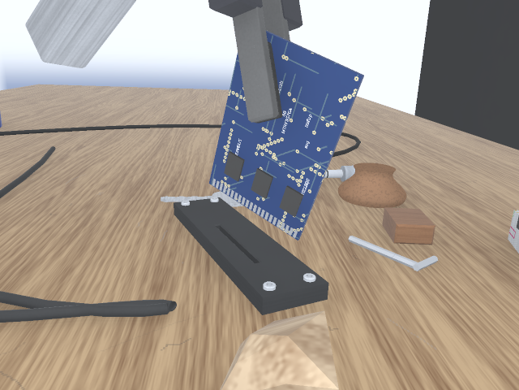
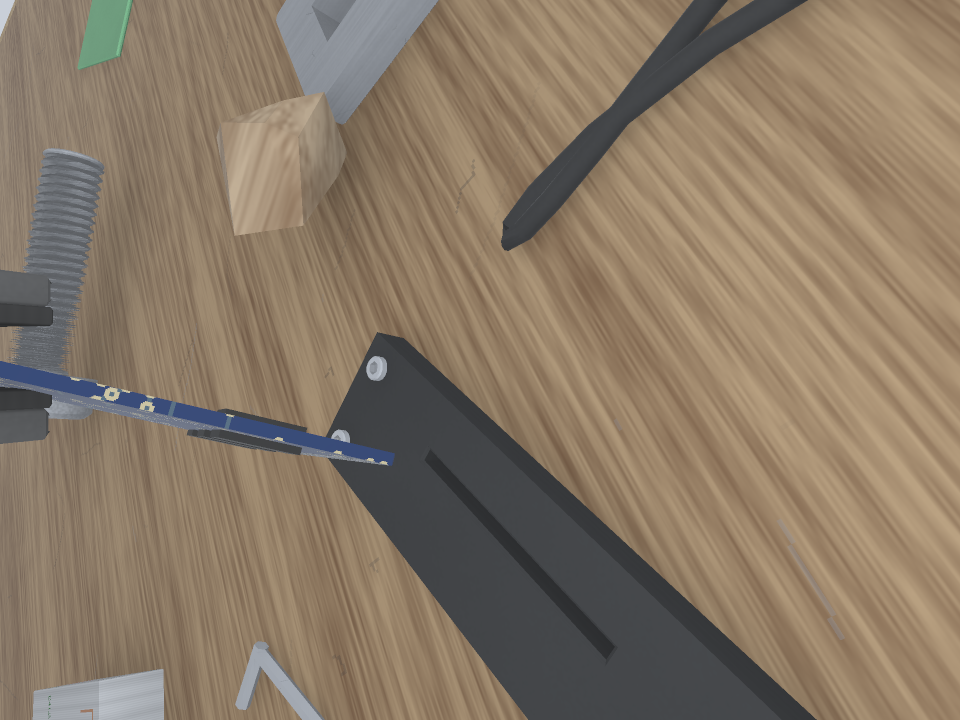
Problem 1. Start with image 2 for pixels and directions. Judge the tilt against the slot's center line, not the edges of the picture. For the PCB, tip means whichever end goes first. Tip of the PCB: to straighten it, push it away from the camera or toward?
Away
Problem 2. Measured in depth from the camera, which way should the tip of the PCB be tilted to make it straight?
Away from the camera
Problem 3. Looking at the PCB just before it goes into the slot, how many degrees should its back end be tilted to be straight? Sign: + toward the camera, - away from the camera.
+19.0°
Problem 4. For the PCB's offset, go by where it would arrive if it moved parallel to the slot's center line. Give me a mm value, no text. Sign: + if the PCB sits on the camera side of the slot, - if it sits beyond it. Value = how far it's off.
-14.7
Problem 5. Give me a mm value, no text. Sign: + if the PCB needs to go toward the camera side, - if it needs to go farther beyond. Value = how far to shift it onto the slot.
14.7
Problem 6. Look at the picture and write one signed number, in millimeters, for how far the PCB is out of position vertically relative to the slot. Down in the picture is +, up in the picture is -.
-13.7 mm
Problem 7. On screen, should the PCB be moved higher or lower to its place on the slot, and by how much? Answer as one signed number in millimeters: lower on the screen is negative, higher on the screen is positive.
-13.7 mm
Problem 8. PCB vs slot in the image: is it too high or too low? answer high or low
high
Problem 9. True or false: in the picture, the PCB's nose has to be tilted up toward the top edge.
True
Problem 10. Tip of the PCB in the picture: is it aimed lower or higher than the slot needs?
lower
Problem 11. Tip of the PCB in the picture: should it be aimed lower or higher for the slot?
higher
